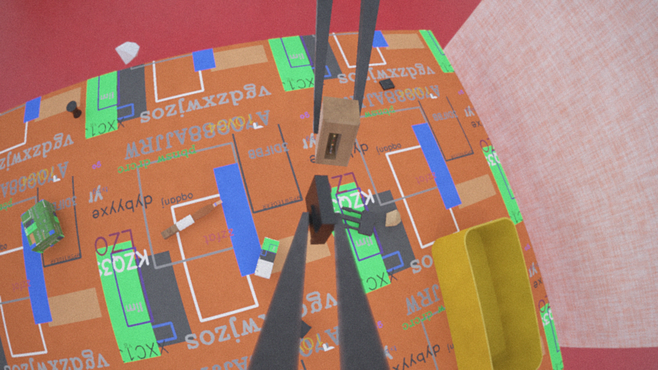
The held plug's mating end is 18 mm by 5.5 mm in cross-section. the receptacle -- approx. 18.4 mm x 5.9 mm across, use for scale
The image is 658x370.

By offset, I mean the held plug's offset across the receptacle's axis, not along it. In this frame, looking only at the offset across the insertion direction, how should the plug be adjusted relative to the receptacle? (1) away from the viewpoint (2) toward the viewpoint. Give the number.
1
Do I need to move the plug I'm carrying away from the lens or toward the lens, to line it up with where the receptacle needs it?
I need to move it away from the lens.
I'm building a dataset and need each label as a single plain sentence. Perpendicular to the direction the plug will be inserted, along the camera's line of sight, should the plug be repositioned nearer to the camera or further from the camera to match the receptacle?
It should be repositioned further from the camera.
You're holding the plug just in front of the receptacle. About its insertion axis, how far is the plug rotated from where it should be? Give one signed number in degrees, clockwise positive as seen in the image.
+6.5°
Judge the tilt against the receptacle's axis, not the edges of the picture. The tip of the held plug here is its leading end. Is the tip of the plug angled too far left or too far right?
Too far left
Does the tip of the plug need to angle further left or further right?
Further right
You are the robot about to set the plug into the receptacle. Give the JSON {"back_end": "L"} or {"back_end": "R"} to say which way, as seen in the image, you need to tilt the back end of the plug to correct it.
{"back_end": "L"}
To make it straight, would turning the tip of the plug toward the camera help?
No
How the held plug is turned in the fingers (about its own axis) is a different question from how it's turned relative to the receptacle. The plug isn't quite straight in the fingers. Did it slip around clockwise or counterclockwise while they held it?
It slipped around clockwise, 13.7 degrees.
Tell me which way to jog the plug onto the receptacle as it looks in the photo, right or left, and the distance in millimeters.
Right, 7.2 millimeters
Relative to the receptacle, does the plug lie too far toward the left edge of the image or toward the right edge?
It lies too far toward the left edge.
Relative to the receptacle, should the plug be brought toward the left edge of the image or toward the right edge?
It should be brought toward the right edge.
